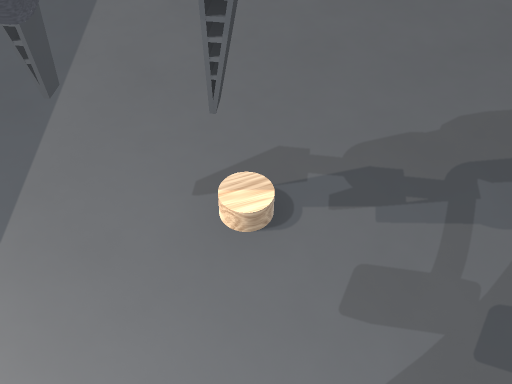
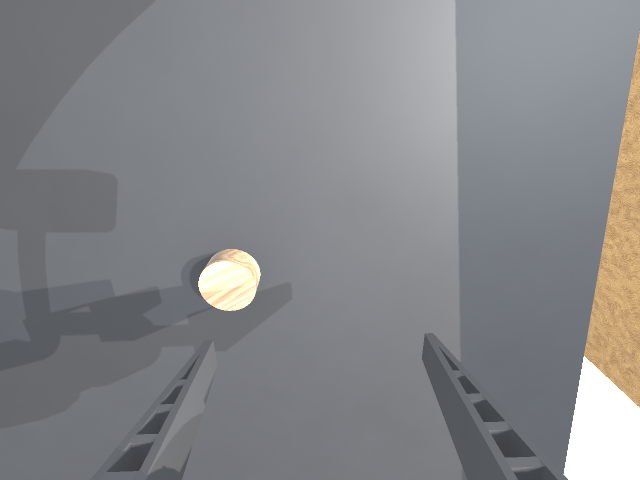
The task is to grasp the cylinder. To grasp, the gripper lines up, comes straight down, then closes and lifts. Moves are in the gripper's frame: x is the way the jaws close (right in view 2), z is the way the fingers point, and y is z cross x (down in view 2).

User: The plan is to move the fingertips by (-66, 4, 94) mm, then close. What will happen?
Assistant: It's held firmly, and lifts cleanly.

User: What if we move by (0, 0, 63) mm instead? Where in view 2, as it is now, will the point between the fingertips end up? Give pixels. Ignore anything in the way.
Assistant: (317, 280)

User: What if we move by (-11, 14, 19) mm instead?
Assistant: (299, 345)

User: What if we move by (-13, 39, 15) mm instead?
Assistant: (297, 387)

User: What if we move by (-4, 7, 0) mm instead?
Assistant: (310, 361)
